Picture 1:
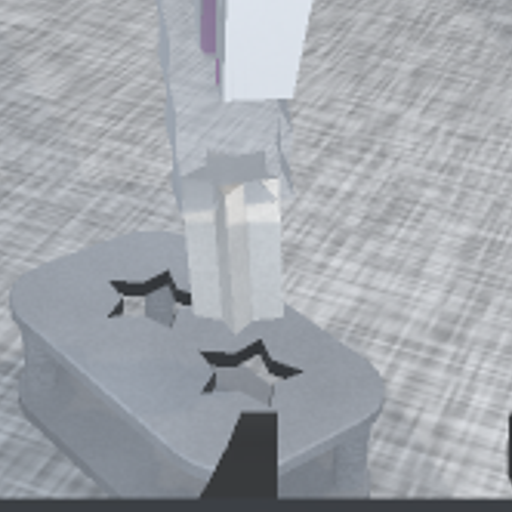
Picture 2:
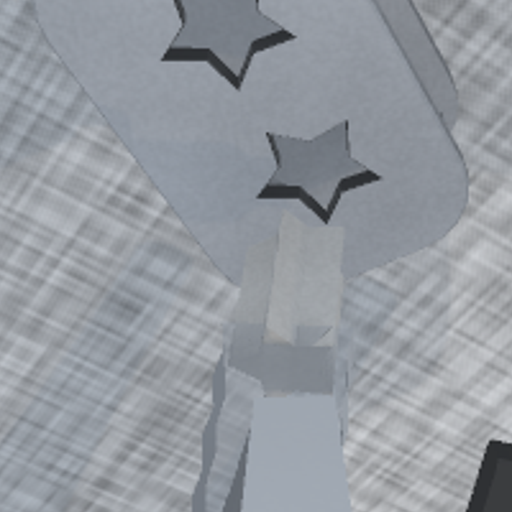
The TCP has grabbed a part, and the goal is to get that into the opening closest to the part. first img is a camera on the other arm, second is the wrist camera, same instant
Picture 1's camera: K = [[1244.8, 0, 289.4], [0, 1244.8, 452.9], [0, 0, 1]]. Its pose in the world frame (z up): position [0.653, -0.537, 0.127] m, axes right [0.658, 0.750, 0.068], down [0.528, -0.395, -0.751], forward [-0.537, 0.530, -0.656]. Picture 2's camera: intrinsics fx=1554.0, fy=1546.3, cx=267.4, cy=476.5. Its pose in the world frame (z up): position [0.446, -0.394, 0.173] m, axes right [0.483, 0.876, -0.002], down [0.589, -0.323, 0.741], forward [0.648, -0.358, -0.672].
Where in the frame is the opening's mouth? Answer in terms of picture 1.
(247, 371)
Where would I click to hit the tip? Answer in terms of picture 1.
(239, 308)
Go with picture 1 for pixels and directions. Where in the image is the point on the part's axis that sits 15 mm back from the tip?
(233, 209)
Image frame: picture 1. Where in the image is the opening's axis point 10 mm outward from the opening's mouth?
(250, 312)
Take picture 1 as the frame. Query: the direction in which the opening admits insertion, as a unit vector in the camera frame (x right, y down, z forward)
[-0.07, 0.75, 0.66]
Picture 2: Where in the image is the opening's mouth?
(315, 171)
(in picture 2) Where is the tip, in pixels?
(300, 248)
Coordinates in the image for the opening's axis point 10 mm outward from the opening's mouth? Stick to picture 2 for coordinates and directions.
(317, 223)
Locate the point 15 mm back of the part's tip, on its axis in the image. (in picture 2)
(289, 334)
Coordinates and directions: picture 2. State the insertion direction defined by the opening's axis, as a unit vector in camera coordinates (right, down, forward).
[0.00, -0.74, 0.67]
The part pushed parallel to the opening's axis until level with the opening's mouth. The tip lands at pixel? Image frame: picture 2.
(299, 184)
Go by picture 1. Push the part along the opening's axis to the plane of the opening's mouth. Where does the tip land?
(236, 381)
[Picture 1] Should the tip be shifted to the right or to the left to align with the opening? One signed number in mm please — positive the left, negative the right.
-1.5
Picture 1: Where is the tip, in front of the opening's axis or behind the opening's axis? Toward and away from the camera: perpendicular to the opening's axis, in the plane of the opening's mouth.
in front
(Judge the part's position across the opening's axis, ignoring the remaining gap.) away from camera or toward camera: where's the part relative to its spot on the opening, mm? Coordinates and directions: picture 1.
toward camera, 2.3 mm
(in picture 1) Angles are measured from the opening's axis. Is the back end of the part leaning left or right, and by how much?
Left, 5°
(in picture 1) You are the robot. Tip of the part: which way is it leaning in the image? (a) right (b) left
a
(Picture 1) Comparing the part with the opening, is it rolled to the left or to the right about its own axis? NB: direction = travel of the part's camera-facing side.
left
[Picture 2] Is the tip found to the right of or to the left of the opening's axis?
left
